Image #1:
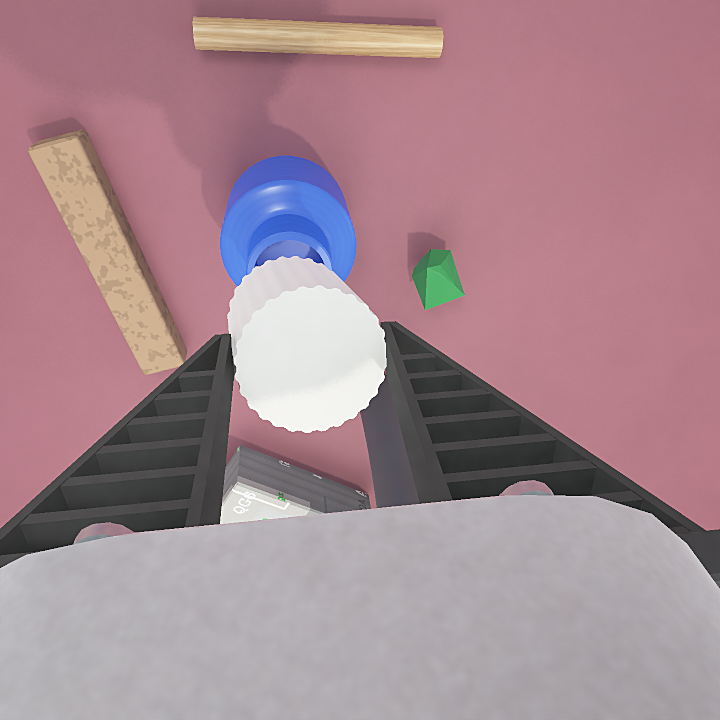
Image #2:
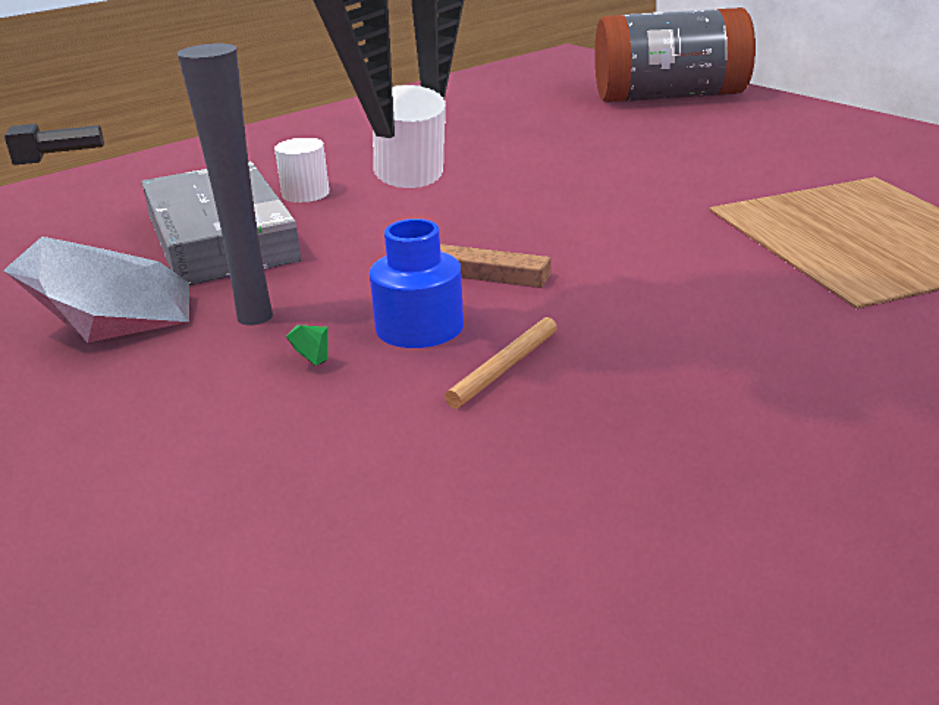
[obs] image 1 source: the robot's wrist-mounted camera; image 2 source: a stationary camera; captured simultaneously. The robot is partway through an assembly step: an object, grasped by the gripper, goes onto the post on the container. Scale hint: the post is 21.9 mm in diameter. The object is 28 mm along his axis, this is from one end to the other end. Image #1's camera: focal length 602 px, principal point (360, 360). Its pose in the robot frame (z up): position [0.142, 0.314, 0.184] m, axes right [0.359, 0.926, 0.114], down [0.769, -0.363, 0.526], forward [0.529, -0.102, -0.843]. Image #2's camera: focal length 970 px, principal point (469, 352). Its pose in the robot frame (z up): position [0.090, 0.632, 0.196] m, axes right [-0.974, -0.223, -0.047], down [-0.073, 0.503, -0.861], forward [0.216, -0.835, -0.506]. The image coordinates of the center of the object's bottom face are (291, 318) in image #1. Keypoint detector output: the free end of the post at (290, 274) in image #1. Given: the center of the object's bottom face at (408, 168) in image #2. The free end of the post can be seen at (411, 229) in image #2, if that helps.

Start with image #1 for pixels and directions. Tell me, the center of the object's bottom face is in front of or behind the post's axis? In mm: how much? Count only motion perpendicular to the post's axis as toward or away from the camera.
in front, 1 mm

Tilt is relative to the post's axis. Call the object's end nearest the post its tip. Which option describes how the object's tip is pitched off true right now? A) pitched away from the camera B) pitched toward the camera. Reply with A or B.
A

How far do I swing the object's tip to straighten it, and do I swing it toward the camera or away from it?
12°, toward the camera

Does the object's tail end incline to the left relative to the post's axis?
no

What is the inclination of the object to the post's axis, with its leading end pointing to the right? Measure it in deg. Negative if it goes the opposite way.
-7

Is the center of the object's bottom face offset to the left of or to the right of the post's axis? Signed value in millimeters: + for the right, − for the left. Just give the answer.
0
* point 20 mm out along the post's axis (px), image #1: (291, 311)
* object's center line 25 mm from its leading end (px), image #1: (310, 356)
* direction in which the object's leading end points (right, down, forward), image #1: [-0.24, -0.33, 0.91]
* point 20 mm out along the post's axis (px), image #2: (407, 181)
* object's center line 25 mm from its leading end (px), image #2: (408, 110)
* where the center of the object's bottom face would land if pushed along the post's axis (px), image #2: (413, 229)
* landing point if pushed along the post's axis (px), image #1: (289, 271)

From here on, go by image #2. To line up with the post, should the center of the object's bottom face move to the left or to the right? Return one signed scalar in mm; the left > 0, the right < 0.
1

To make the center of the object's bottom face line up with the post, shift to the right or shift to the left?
left
